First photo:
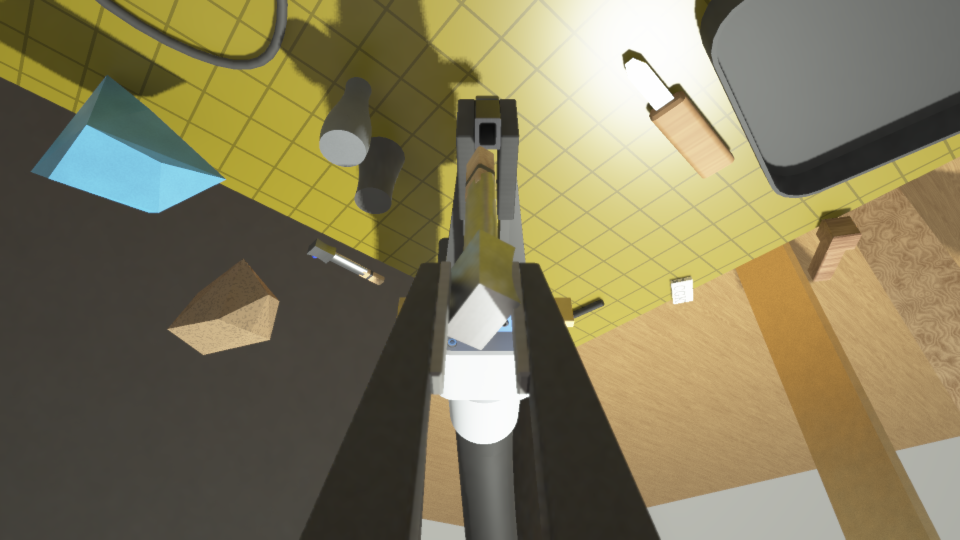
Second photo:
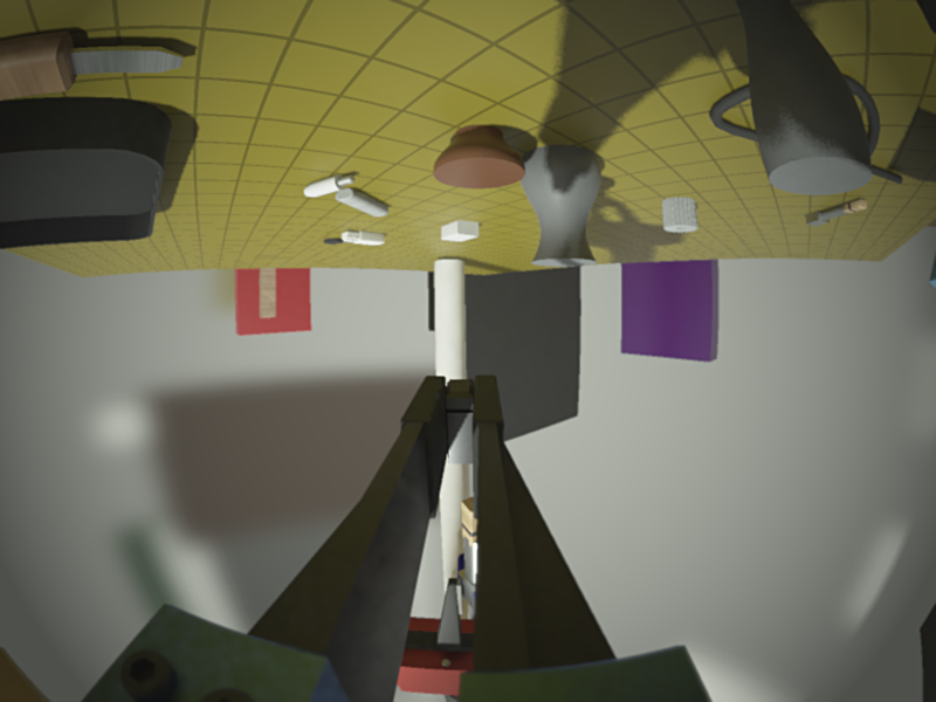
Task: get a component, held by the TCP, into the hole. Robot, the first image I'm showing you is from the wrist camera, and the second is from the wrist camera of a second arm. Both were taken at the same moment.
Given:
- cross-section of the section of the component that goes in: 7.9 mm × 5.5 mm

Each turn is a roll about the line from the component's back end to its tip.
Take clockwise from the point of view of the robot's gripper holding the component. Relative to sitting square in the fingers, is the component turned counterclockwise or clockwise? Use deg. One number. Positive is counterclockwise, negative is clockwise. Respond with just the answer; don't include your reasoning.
-31
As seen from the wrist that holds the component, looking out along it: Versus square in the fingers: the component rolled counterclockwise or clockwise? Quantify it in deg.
31° clockwise
